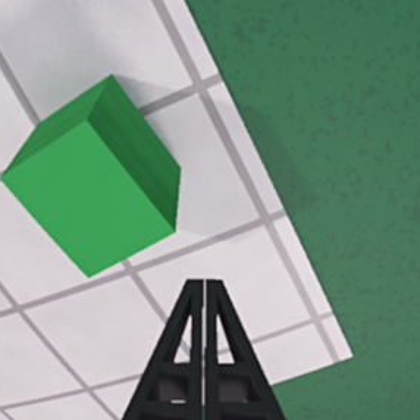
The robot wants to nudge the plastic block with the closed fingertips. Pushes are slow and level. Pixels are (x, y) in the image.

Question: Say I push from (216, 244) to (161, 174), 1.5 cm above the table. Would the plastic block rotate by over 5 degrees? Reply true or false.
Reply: true

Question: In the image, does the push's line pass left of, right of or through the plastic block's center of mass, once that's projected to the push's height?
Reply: Right of it

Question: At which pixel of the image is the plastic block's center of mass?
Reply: (98, 173)

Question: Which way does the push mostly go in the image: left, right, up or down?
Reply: up
